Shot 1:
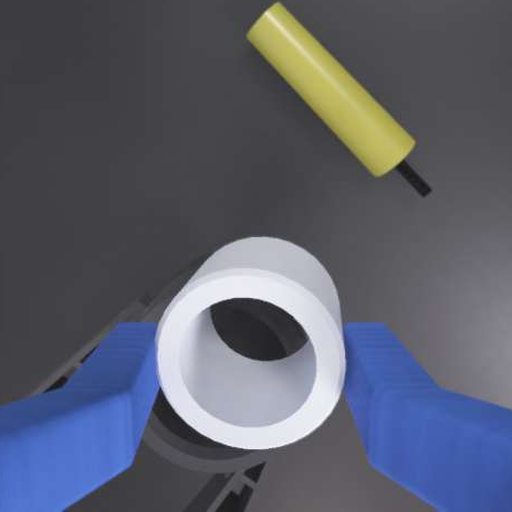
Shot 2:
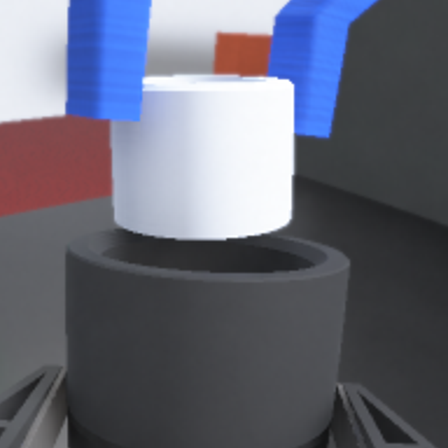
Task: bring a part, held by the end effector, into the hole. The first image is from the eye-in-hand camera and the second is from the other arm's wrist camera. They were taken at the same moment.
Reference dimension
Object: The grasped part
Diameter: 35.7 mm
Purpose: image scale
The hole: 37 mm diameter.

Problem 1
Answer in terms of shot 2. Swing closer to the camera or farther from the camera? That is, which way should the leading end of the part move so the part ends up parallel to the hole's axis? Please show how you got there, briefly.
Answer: If it were straight, the part would be seen about 83° from end-on
It's seen about 75° from end-on
Its back end leans 83 - 75 = 8° closer to the camera, so its leading end points farther from the camera
Answer: Closer
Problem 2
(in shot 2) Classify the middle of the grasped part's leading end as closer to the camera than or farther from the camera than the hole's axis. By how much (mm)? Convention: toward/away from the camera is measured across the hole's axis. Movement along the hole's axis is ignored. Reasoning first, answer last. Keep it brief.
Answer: Shot 2: leading end at (202, 214), hole at (208, 247)
Shot 1: leading end at (262, 310), hole at (216, 381)
Let g be the gap along the axis, d the offset away from shot 2's camera, and s the offset to the right in shot 2
s ≈ -1.4 mm
In shot 2 it looks 6.6 mm out along the axis: 0.98 g + 0.17 d = 6.6
In shot 1 it looks -17.4 mm out along the axis: 0.41 g - 0.83 d + 0.37 s = -17.4
Solving: g = 3.0 mm, d = 21.8 mm
Answer: Farther, 21.8 mm
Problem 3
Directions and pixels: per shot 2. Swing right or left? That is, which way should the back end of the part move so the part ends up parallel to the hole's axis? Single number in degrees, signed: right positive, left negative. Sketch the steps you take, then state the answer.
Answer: Leading end at (202, 214)
20 mm back along its center line: (201, 115)
If it were straight, that would be at (207, 115)
The difference has a component of 5.5 px left
At about 5.07 px/mm, that's 5.5 / 5.07 = 1.1 mm
Its back end leans asin(1.1 / 20) = 3° that way, so its leading end points right
Answer: 3
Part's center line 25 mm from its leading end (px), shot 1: (248, 358)
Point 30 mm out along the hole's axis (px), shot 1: (202, 450)
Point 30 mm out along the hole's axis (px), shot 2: (217, 70)
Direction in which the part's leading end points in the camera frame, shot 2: [0.00, 0.93, 0.37]
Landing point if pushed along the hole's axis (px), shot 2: (201, 228)
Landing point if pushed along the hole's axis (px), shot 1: (262, 307)
